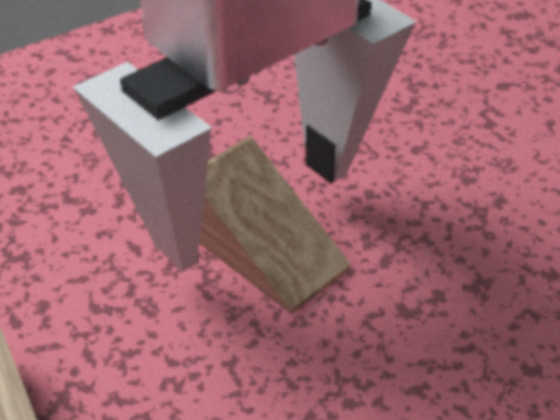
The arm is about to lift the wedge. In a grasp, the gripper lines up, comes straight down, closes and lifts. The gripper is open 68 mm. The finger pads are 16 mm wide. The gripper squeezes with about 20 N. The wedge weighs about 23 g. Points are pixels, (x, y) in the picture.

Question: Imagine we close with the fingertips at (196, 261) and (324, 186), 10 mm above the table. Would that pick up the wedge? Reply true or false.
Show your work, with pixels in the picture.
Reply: Way in: clear.
The fingers overlap it by 19 mm from their tips.
Width at the pads: 34 mm
Once gripped, the pads press on it head-on.
Weight: about 23 g
Center of mass: (255, 222), 0 mm horizontally from the middle of where it's gripped
The pads can hold that.
Answer: true
